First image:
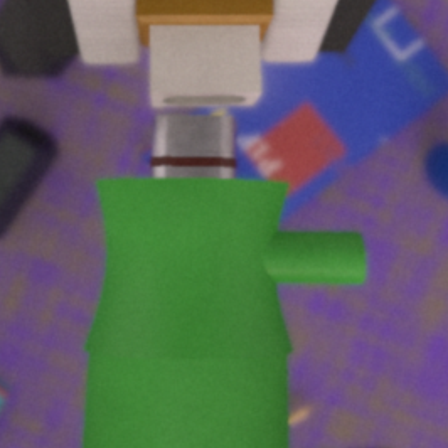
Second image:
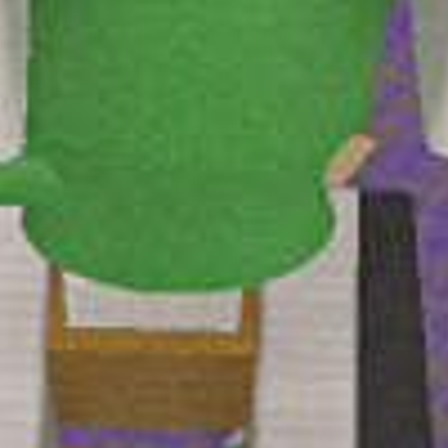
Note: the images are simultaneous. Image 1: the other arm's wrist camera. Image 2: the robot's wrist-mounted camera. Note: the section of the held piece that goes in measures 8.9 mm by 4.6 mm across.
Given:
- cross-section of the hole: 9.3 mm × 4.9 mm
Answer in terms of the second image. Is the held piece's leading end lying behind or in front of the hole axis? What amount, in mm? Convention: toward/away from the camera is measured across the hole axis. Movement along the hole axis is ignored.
In front, 3.4 mm
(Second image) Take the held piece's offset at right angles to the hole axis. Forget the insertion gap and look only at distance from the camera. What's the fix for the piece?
Move it away from the camera.
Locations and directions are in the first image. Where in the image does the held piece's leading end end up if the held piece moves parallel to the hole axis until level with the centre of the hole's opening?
[194, 94]
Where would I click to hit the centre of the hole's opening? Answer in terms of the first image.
[204, 100]
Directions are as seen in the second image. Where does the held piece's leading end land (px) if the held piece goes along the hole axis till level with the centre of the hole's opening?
[173, 278]
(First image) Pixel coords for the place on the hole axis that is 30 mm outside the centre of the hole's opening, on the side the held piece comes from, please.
[211, 407]
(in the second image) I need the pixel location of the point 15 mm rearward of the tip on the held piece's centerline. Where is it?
[188, 153]
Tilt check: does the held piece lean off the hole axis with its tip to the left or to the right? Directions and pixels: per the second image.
Left
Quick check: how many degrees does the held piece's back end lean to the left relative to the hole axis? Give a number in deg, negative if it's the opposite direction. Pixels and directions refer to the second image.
-2
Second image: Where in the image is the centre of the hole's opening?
[156, 232]
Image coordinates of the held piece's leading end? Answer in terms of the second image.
[173, 262]
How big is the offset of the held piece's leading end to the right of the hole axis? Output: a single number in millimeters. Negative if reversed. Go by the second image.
+1.2
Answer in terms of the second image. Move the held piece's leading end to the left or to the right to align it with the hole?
Left
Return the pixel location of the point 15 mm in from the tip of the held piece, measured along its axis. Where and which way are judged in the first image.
[190, 271]
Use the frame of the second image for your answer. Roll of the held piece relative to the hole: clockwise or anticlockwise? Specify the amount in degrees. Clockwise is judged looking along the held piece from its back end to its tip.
Anticlockwise, 3 degrees
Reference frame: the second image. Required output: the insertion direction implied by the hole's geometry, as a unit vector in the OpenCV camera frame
[-0.08, 0.56, 0.82]
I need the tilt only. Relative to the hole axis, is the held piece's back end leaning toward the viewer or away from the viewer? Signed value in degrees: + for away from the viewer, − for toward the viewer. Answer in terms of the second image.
0
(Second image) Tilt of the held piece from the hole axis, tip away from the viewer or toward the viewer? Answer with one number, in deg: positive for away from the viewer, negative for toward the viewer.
0
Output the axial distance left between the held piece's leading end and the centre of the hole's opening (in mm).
2.5 mm
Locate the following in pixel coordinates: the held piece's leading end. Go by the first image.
[194, 117]
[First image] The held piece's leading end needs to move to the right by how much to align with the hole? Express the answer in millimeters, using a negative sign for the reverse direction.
+1.1
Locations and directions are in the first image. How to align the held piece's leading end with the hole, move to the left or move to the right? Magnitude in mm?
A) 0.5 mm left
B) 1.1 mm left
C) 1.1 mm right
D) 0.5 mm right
C
